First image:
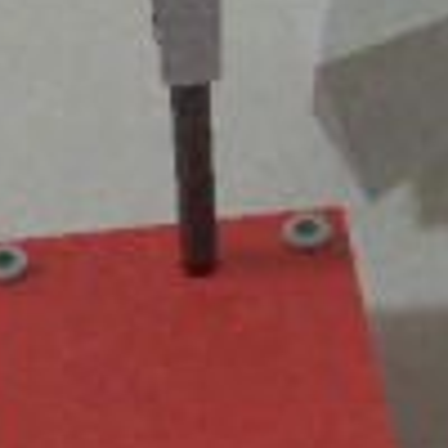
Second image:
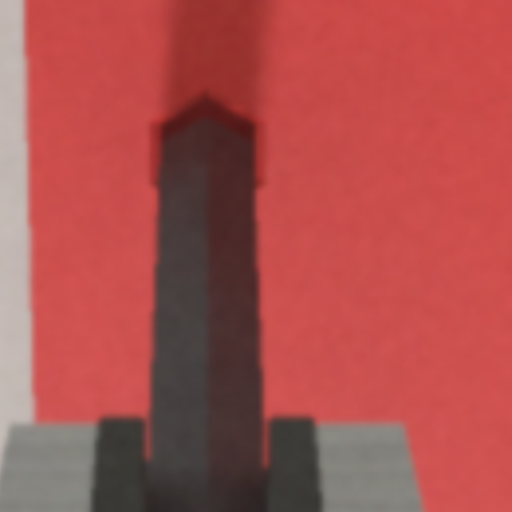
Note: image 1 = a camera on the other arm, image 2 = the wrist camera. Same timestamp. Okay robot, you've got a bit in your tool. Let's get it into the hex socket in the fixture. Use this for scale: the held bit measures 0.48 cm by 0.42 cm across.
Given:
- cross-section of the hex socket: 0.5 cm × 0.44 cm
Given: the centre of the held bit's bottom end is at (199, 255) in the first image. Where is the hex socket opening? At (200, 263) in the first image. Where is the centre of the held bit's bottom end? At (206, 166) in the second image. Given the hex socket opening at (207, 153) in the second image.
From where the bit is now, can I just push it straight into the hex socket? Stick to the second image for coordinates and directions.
Yes. It's lined up and straight, so guide it straight in.
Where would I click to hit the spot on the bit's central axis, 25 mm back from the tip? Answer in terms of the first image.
(191, 109)
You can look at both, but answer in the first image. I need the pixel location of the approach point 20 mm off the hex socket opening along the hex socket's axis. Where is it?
(193, 149)
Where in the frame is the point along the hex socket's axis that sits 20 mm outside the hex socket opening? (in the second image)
(206, 324)
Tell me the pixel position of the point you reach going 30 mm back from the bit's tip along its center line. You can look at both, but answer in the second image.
(206, 449)
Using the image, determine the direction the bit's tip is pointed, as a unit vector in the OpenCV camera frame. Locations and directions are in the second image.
[0.00, -0.40, 0.92]
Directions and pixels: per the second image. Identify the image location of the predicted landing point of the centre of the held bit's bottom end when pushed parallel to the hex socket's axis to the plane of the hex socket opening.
(206, 154)
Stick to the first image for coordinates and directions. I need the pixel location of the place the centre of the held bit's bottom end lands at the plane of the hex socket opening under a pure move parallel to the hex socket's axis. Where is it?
(199, 263)
